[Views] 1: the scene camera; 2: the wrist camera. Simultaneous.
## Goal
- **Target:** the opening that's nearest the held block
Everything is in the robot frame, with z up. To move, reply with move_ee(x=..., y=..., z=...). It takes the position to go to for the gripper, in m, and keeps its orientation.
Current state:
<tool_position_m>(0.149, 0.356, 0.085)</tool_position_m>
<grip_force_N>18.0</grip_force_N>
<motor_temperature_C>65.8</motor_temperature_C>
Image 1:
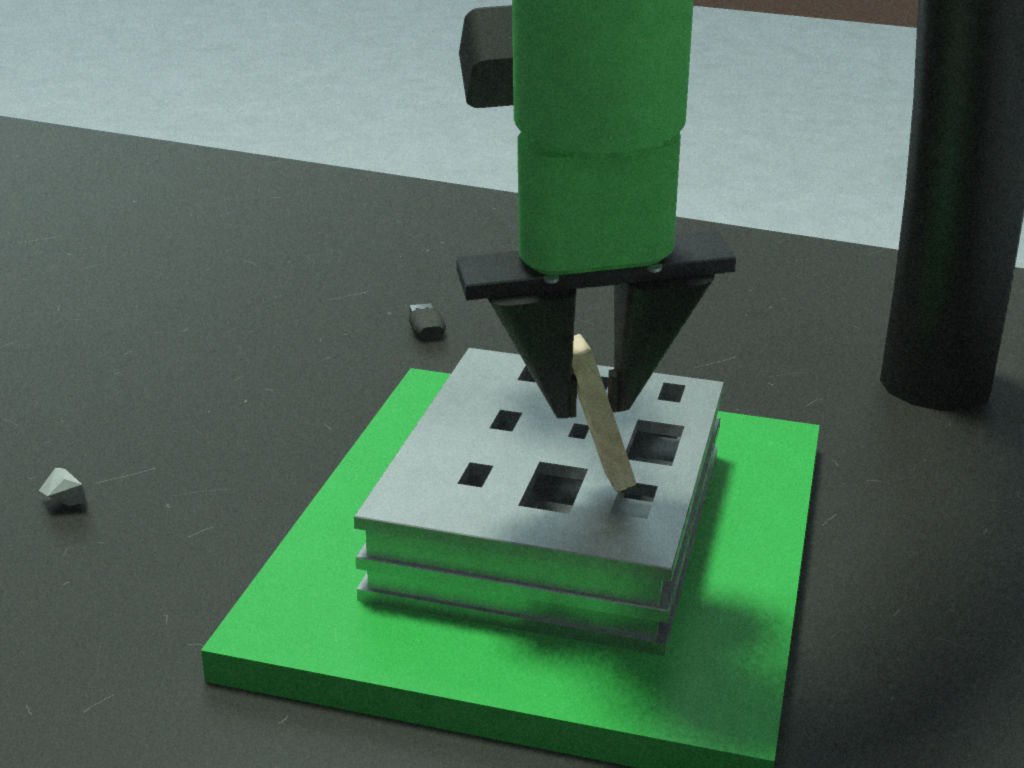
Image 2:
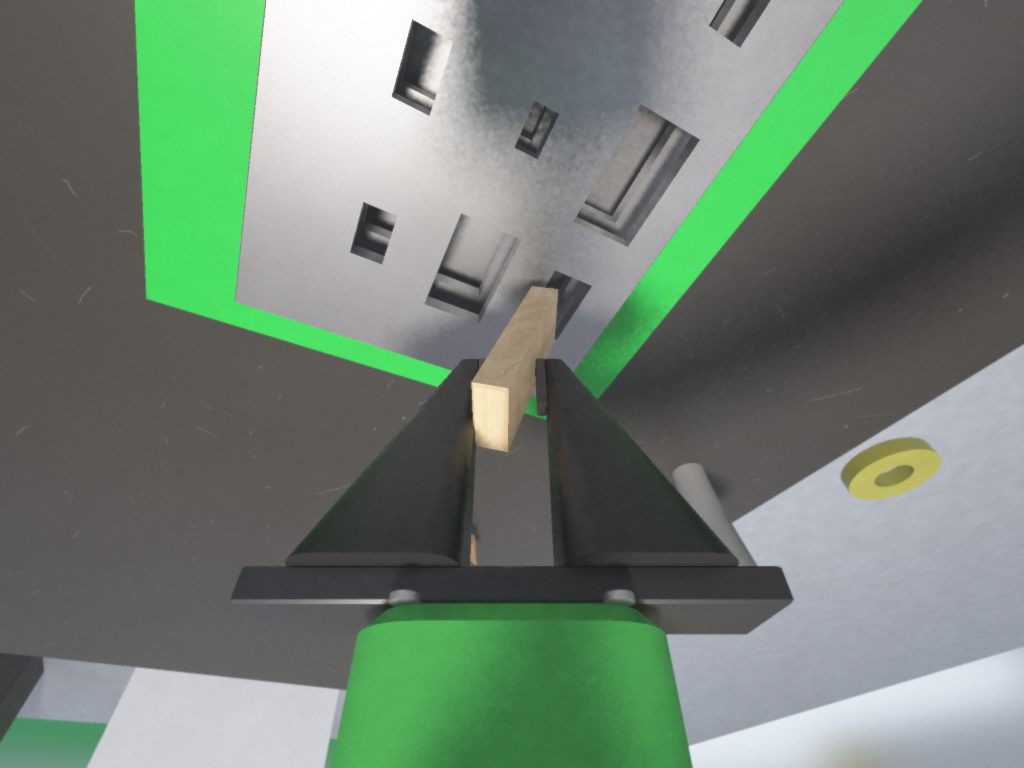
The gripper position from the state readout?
(0.149, 0.356, 0.085)

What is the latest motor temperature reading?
65.8 C
